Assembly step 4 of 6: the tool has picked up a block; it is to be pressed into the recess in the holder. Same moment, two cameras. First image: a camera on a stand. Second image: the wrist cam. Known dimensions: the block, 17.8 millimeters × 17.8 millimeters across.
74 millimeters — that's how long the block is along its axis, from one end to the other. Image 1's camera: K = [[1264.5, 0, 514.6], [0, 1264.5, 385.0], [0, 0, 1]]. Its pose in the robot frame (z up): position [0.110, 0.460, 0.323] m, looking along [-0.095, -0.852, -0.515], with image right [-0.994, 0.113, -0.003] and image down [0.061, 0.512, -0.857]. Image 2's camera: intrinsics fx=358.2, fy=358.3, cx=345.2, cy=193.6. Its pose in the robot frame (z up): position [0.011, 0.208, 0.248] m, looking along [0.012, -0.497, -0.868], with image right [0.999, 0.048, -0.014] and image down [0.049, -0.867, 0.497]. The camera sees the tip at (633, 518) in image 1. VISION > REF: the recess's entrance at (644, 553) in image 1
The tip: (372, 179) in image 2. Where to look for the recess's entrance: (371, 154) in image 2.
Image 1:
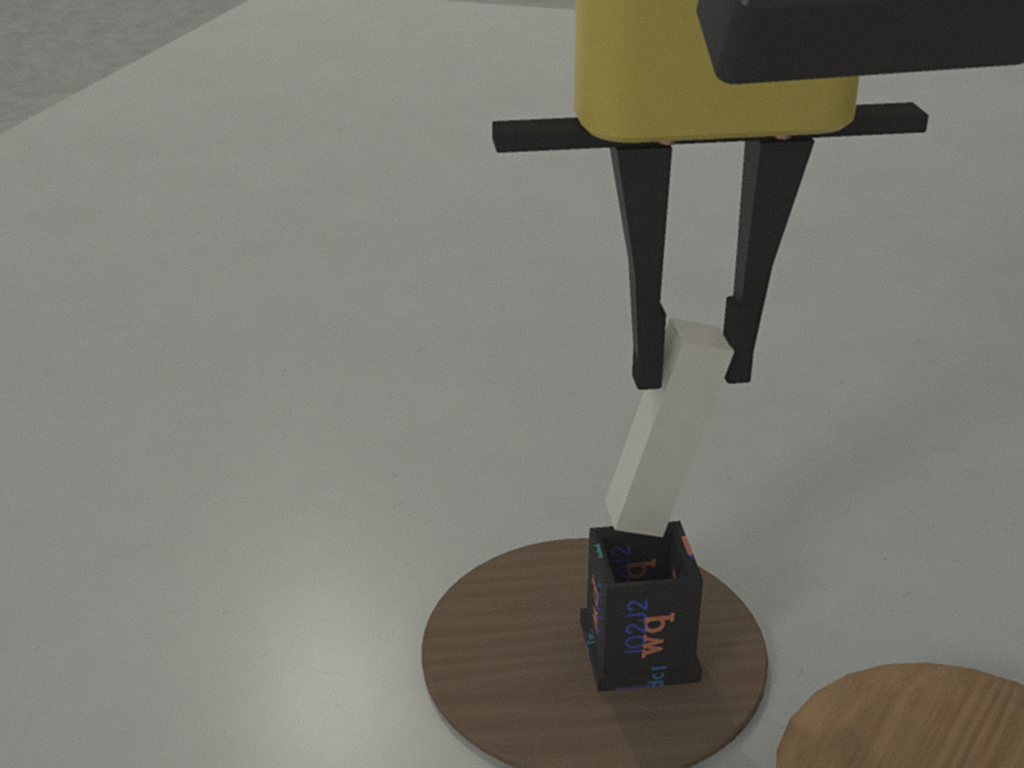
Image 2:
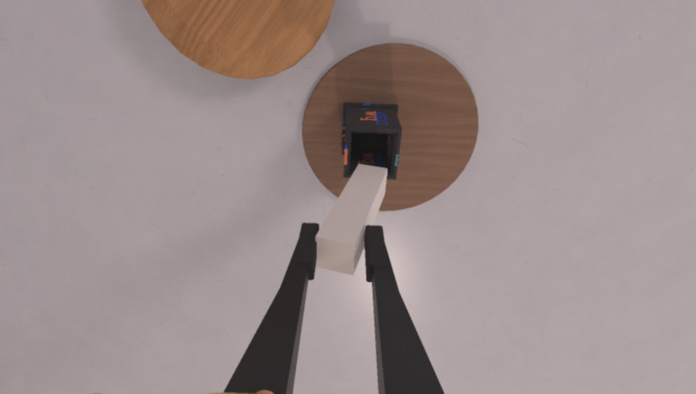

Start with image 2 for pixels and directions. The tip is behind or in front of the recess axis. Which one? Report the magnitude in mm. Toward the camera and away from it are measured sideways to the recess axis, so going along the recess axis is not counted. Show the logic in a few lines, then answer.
Image 2: tip at (372, 179), recess at (371, 154)
Image 1: tip at (633, 518), recess at (644, 553)
Let g be the gap along the axis, d the offset away from image 2's camera, and s the offset to the right in image 2
s ≈ -1.5 mm
In image 2 it looks 15.0 mm out along the axis: 0.4 g + 0.92 d + 0.01 s = 15.0
In image 1 it looks 11.7 mm out along the axis: 0.78 g + 0.56 d - 0.26 s = 11.7
Solving: g = 4.0 mm, d = 14.6 mm
Answer: 14.6 mm behind
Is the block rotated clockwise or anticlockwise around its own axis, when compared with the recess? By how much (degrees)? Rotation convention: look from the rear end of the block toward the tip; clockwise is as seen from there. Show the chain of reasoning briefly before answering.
Across its tip, its midline runs from (358, 176) to (386, 181)
Matched to the recess, that would run from (358, 176) to (386, 181)
So it's rolled about 0°
Answer: 0 degrees
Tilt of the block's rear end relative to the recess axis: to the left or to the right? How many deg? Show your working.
Tip at (372, 179)
50 mm back along its center line: (349, 225)
If it were straight, that would be at (377, 225)
The difference has a component of 27.1 px to the left
At about 2.02 px/mm, that's 27.1 / 2.02 = 13.4 mm
Its rear end leans asin(13.4 / 50) = 16° that way, so its tip points to the right
Answer: 16 degrees left
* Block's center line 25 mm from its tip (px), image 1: (655, 459)
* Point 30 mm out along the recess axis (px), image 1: (649, 481)
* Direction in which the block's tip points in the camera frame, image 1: [-0.26, 0.86, 0.44]
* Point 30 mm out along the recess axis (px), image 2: (374, 177)
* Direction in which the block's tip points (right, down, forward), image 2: [0.28, -0.49, 0.82]
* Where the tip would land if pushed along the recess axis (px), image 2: (371, 176)
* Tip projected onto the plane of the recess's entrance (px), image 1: (632, 527)
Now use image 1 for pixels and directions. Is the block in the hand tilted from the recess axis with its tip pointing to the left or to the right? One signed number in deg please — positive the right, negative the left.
-15
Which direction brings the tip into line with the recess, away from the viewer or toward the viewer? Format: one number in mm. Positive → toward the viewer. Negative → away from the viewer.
14.1
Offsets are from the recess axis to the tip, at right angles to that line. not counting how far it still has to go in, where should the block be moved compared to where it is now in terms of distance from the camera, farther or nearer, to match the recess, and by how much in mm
nearer, 14.1 mm
